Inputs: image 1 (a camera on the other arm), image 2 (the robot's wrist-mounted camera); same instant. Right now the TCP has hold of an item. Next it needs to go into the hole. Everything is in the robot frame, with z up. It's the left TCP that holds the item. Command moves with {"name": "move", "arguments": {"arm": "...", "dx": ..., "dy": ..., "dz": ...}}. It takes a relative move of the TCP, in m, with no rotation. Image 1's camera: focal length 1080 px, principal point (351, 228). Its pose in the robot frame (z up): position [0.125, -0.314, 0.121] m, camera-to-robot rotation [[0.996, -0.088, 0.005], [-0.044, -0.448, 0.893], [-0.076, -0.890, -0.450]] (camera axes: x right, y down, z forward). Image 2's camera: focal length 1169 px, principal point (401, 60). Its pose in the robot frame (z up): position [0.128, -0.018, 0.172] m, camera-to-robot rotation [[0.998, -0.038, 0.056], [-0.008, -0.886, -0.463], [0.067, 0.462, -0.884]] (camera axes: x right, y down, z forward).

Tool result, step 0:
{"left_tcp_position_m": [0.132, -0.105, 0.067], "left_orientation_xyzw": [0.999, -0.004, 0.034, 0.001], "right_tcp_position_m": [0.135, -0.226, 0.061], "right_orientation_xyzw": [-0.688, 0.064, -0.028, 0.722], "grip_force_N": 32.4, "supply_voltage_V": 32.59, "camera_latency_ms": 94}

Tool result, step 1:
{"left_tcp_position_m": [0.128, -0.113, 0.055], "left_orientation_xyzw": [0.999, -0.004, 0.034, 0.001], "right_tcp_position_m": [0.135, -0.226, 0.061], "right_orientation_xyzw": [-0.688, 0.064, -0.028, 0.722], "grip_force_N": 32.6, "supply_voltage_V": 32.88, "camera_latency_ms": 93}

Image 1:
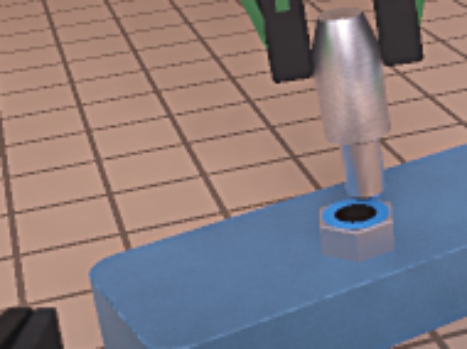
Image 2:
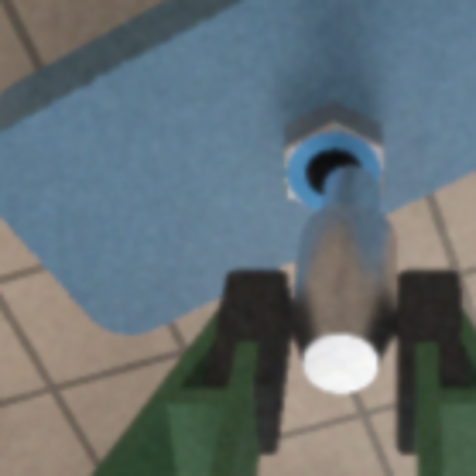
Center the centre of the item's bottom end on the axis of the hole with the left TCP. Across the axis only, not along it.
{"name": "move", "arguments": {"arm": "left", "dx": -0.003, "dy": 0.000, "dz": 0.000}}

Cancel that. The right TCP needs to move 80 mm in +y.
{"name": "move", "arguments": {"arm": "right", "dx": 0.000, "dy": 0.080, "dz": 0.000}}
